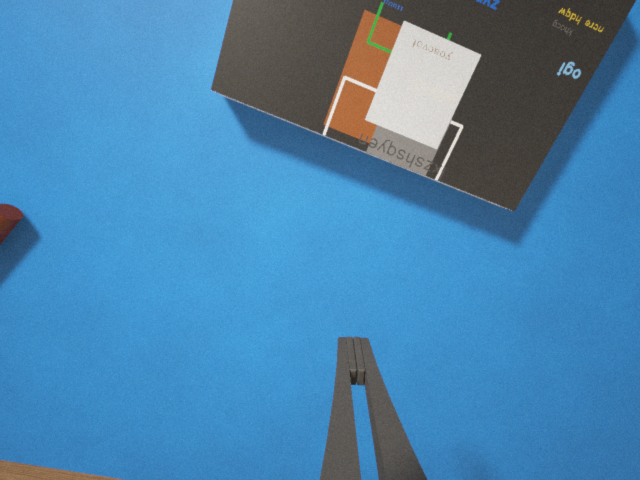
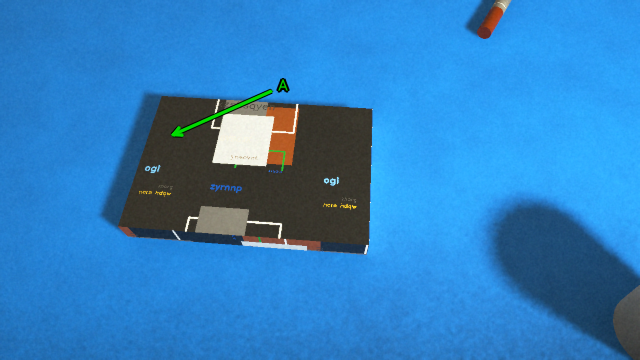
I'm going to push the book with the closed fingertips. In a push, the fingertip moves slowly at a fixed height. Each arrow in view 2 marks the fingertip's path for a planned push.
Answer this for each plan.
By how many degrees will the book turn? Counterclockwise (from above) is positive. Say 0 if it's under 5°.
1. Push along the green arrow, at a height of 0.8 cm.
16
